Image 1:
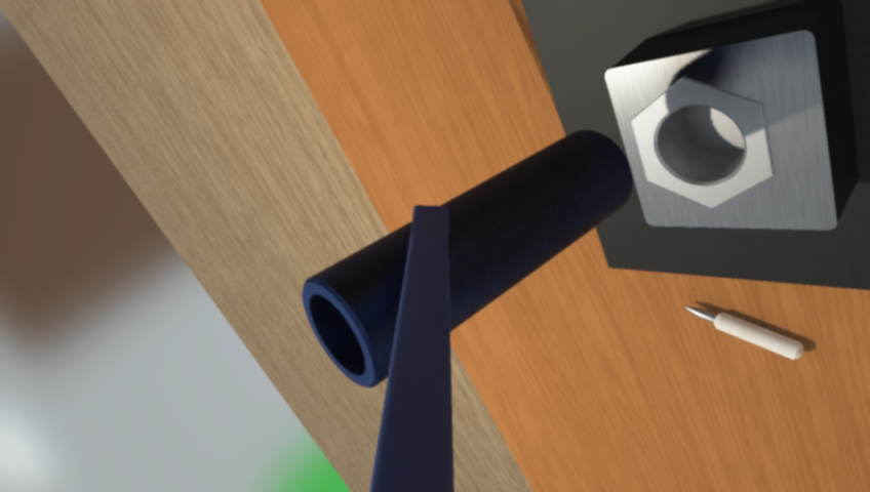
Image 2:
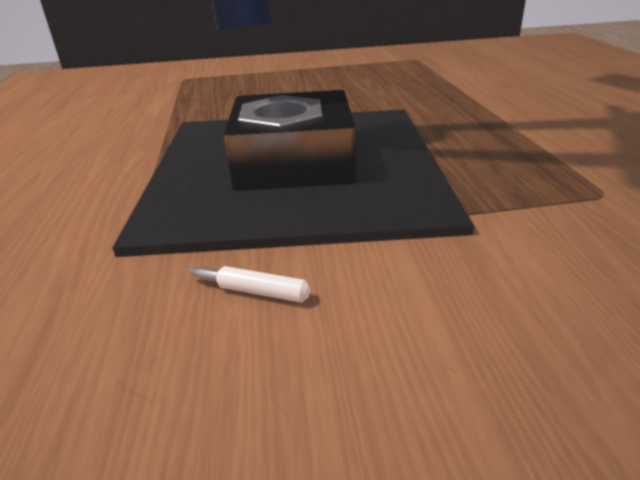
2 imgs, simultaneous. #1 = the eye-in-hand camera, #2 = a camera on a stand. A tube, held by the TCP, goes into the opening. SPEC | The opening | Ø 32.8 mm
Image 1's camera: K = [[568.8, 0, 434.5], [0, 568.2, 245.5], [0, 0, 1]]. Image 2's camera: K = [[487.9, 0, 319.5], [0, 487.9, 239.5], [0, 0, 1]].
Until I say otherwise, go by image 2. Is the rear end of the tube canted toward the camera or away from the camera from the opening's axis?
Away

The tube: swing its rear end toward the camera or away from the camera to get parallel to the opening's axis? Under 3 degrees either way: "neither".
Toward

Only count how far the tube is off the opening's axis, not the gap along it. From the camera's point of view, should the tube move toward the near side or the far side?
Toward the near side.

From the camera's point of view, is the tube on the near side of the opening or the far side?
The far side.

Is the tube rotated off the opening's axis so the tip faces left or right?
Right
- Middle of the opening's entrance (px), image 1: (697, 146)
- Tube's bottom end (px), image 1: (591, 173)
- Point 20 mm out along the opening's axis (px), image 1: (676, 172)
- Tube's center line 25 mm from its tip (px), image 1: (548, 201)
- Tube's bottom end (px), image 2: (244, 26)
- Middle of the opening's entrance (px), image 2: (280, 108)
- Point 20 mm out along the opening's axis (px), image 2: (277, 75)
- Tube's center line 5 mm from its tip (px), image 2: (243, 17)
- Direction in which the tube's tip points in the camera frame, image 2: [0.12, 0.90, 0.42]
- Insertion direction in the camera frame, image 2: [0.04, 0.84, 0.55]
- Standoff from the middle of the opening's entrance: 45.1 mm
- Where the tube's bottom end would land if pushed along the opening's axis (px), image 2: (253, 103)
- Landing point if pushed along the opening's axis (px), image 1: (646, 118)

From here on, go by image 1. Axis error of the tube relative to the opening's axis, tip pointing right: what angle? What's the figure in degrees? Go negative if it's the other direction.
8.8

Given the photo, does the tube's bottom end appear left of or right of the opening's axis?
Left

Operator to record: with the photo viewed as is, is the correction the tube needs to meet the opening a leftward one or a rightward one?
Rightward
